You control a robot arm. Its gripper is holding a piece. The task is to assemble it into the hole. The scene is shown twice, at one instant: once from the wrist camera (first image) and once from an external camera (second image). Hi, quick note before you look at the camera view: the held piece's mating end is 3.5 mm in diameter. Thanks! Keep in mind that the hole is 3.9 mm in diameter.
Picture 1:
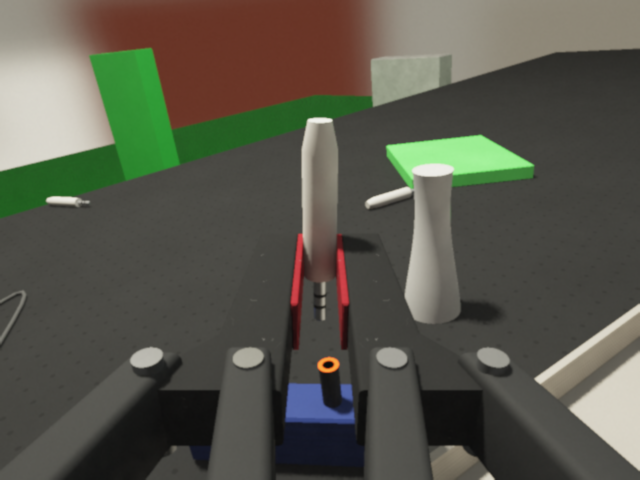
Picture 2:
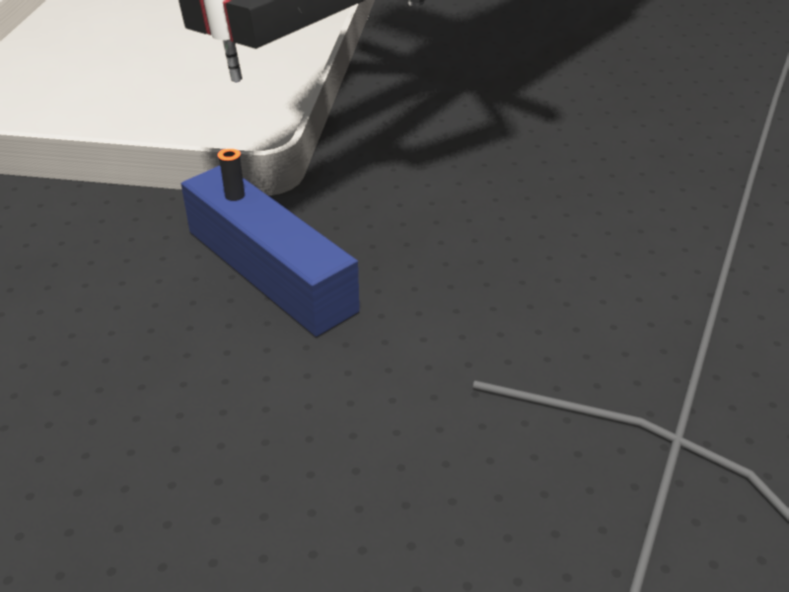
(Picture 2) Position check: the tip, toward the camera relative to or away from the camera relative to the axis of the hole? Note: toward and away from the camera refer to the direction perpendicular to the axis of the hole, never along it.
Away
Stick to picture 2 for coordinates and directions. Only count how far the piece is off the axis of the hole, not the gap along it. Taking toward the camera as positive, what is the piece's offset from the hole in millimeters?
-3.4 mm
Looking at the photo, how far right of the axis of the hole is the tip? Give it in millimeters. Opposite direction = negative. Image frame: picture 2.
5.1
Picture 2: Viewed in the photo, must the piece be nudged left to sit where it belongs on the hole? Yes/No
Yes
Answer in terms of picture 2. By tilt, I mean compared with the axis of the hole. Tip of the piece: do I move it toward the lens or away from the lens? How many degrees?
Away from the lens, 4°
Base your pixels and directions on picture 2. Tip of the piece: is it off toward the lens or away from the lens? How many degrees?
Toward the lens, 4°
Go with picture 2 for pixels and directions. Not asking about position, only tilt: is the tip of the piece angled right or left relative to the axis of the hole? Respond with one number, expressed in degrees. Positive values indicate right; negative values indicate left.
4
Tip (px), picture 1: (319, 318)
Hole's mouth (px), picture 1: (328, 364)
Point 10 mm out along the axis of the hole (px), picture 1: (325, 339)
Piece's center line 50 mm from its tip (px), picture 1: (319, 138)
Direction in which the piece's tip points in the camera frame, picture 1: [0.00, 0.91, 0.41]
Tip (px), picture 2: (237, 80)
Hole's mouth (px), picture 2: (229, 154)
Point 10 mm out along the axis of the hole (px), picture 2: (224, 124)
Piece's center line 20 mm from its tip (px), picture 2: (222, 12)
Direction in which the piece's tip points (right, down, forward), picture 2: [0.08, 0.78, 0.61]
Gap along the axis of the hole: 21.9 mm
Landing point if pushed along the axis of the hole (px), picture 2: (245, 146)
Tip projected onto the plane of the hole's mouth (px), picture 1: (327, 378)
